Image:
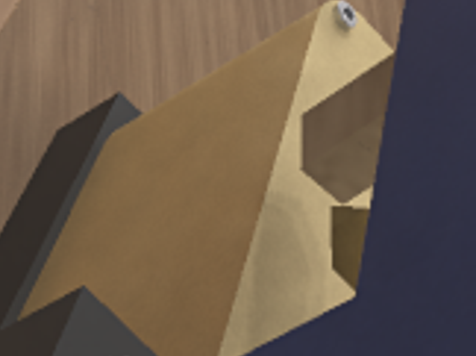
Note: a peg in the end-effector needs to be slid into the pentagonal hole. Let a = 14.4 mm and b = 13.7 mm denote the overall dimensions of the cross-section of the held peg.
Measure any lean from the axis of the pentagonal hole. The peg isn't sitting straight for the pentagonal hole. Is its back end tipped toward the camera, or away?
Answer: Toward
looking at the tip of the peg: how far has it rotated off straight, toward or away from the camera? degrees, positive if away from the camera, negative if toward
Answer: +5°
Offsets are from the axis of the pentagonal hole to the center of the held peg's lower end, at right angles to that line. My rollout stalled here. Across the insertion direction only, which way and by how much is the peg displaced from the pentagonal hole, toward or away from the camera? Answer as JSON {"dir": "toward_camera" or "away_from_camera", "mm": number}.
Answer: {"dir": "toward_camera", "mm": 9}
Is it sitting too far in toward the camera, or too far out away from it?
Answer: Too far in toward the camera
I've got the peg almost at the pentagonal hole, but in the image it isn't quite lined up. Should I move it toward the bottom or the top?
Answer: bottom
